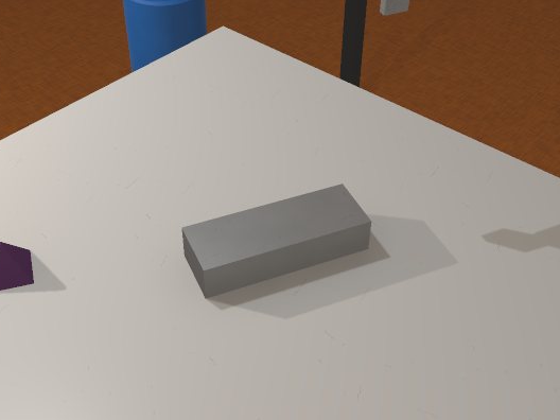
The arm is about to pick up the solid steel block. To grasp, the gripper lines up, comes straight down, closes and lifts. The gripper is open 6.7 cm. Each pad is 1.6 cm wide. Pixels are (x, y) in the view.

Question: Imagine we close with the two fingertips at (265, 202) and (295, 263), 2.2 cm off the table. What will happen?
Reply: It's held firmly, and lifts cleanly.
